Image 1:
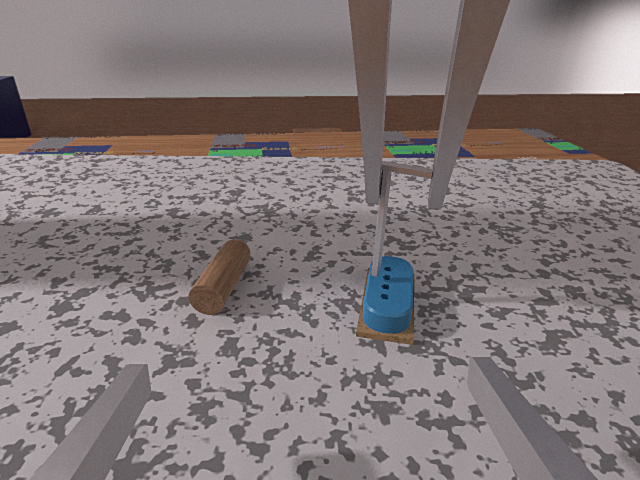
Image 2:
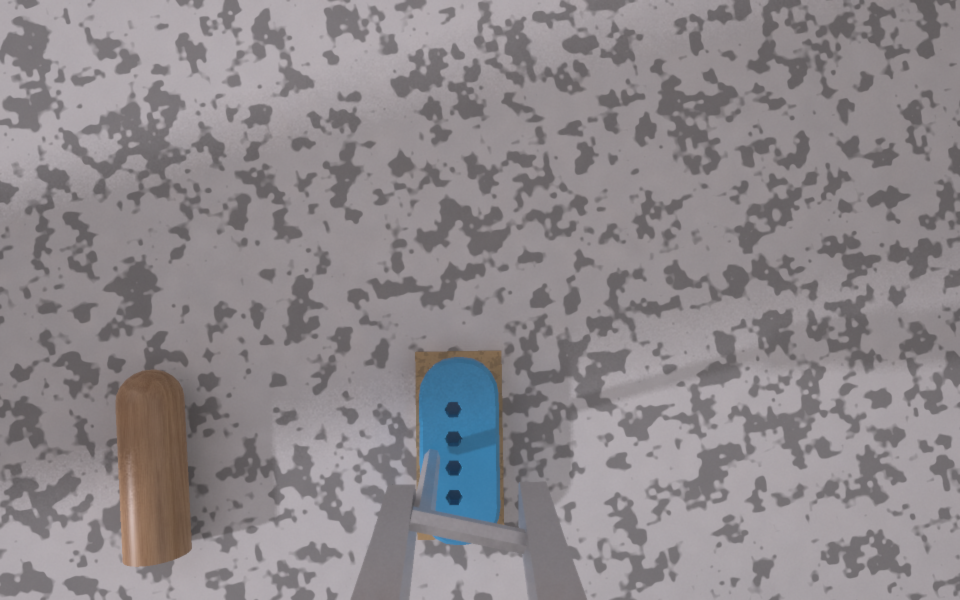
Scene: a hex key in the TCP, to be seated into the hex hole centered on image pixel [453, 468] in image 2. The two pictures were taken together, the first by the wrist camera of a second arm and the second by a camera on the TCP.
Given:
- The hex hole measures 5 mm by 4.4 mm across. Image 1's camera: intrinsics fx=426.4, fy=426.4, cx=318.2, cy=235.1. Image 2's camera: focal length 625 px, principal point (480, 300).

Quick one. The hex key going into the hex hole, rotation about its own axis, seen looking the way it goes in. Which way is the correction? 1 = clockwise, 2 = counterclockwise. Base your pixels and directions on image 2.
2
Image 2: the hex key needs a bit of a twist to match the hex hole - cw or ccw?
ccw
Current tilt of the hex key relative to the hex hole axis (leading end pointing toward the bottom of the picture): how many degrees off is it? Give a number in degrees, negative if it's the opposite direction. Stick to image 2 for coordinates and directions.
0
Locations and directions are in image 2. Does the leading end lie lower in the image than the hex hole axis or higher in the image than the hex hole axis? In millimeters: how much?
higher, 4 mm
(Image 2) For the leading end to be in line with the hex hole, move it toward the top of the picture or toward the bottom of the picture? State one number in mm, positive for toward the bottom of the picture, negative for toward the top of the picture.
4
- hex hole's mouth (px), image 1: (386, 286)
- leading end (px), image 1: (375, 274)
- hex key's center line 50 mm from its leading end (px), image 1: (385, 183)
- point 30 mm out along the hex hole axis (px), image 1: (391, 234)
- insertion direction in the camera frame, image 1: [-0.01, 0.88, 0.48]
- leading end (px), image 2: (432, 456)
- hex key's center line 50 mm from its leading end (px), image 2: (424, 508)
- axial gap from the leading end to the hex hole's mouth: 3 mm
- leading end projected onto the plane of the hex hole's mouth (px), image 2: (433, 453)
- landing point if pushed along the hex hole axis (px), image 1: (375, 280)
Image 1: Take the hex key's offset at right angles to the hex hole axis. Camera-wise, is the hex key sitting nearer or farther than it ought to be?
farther
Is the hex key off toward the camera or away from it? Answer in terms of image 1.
away
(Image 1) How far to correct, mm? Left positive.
-6 mm
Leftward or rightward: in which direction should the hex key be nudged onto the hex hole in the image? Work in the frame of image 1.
Rightward
